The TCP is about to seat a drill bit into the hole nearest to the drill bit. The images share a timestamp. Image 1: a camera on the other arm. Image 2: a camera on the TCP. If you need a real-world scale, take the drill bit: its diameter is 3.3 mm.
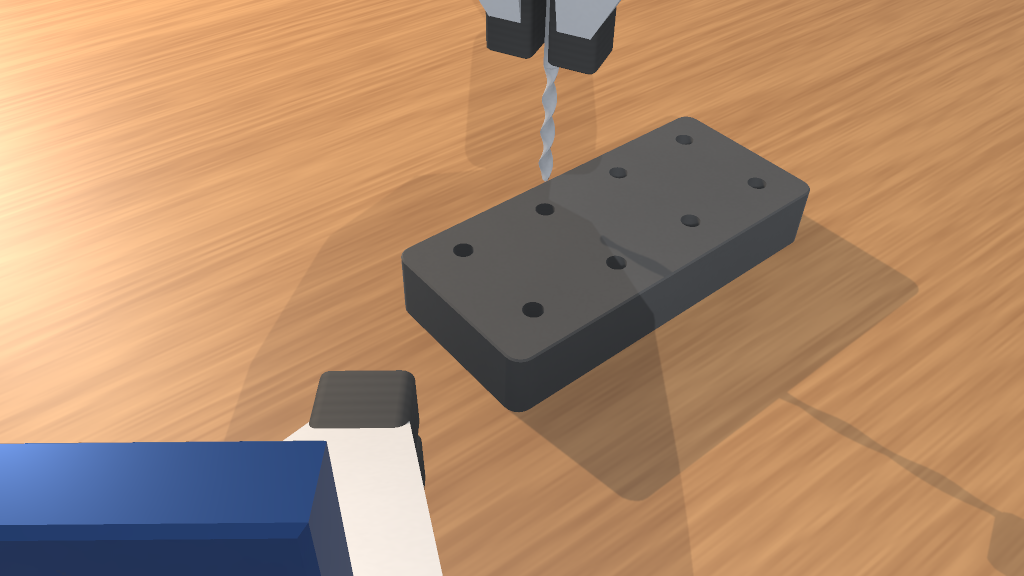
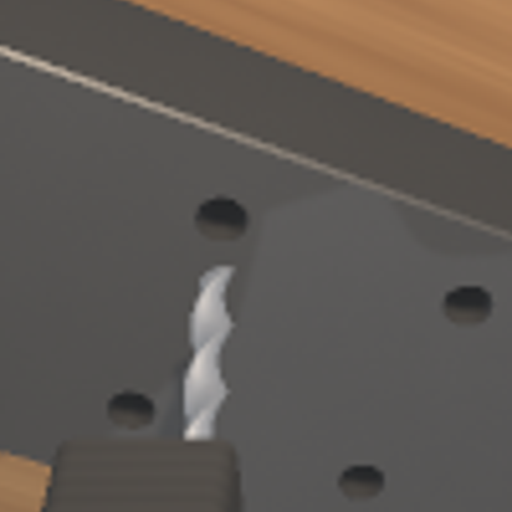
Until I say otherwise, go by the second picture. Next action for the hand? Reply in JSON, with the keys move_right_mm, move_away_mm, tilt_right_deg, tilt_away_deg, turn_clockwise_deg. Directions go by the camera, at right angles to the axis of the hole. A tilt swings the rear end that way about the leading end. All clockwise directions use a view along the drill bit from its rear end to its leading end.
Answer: {"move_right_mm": 0.0, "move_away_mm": 0.5, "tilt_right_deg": 0, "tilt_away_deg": 0, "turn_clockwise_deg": 0}
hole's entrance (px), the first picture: (545, 209)
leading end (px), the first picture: (545, 177)
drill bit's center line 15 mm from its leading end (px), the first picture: (548, 120)
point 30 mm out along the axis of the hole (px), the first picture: (551, 96)
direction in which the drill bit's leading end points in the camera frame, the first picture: [-0.02, 0.73, 0.68]
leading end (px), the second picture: (216, 276)
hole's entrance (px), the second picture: (221, 219)
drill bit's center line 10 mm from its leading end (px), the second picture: (209, 352)
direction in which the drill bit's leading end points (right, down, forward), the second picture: [-0.04, -0.60, 0.80]
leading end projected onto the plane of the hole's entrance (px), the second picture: (222, 215)
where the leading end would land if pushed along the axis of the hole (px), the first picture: (543, 208)
